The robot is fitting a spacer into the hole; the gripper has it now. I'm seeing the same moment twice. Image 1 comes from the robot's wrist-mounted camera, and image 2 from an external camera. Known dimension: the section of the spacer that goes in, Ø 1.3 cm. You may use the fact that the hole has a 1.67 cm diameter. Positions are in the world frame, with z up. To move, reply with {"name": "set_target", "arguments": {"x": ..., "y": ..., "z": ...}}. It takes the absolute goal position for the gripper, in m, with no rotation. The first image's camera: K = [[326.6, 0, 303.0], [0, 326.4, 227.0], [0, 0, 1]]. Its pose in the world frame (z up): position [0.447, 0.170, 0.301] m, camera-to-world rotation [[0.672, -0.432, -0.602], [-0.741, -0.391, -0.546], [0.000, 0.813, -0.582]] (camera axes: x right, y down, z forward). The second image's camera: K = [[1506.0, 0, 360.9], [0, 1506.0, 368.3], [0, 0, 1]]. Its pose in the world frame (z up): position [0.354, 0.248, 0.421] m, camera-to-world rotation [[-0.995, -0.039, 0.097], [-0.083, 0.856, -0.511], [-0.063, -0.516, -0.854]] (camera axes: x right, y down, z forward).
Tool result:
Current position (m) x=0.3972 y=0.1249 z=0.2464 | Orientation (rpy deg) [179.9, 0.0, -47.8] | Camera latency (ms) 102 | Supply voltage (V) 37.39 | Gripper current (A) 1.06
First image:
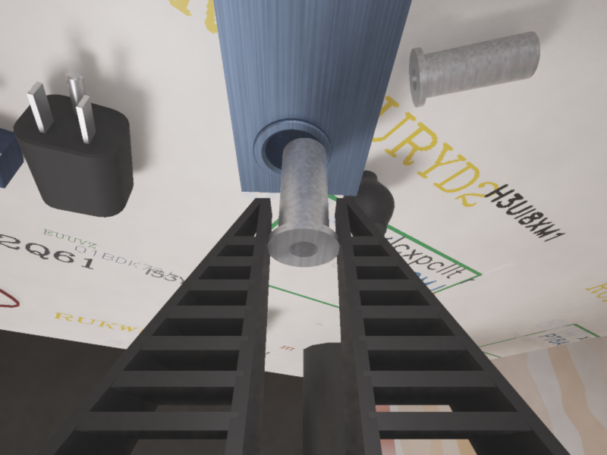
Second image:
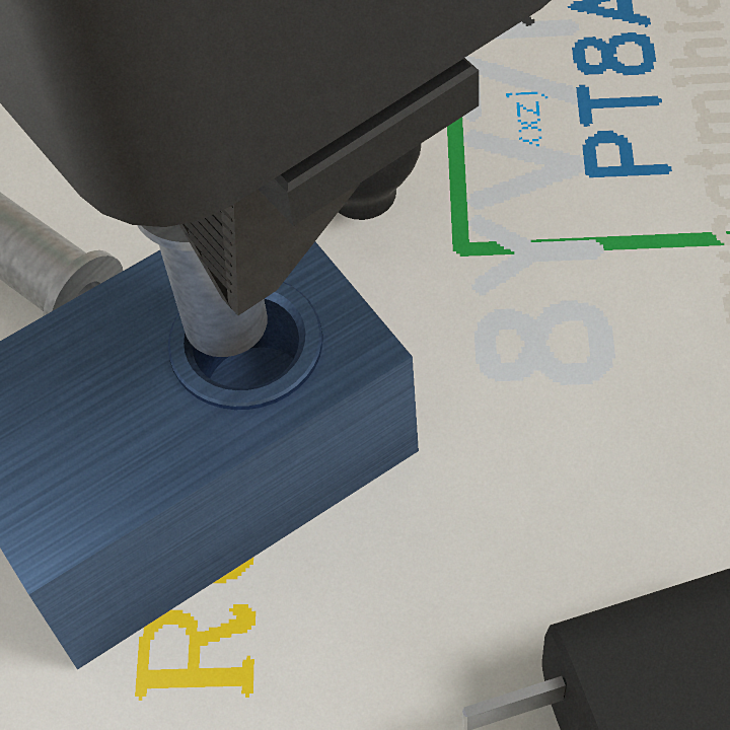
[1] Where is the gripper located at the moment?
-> x=0.3972 y=0.1249 z=0.2464

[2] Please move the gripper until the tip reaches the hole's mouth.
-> {"name": "set_target", "arguments": {"x": 0.3941, "y": 0.1270, "z": 0.2452}}
